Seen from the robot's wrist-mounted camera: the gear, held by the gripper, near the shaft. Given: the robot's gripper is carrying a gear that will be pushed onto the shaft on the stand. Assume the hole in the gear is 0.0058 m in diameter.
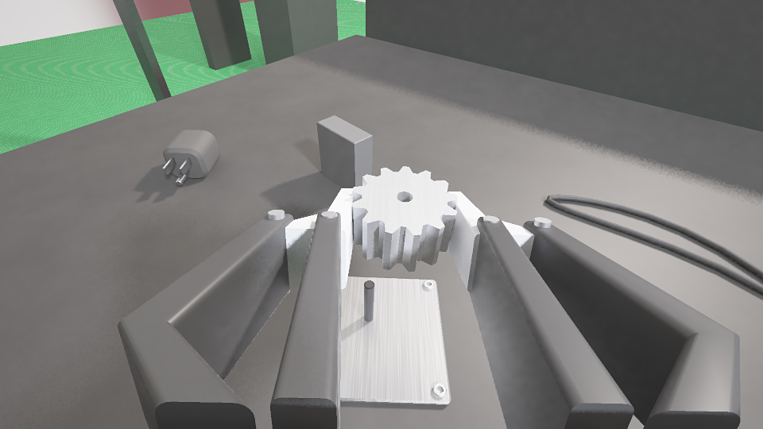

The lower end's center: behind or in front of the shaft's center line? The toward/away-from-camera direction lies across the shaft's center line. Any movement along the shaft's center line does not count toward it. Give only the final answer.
in front
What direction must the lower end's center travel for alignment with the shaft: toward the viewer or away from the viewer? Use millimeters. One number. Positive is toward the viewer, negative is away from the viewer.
-11.6
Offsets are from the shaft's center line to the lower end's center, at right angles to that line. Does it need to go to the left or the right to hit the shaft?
left
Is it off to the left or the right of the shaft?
right
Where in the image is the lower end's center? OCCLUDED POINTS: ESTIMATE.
(400, 233)
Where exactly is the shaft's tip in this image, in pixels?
(369, 284)
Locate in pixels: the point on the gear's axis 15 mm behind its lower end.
(403, 203)
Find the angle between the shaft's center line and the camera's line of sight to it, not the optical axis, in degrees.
36 degrees
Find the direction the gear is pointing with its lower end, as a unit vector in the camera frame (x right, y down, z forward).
[-0.04, 0.74, 0.68]
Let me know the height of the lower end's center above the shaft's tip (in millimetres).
49.8 mm
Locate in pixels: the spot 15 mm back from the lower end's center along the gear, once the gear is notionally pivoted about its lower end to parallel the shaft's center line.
(403, 203)
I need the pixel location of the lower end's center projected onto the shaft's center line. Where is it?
(370, 211)
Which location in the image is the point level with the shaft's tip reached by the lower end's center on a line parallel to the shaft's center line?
(393, 305)
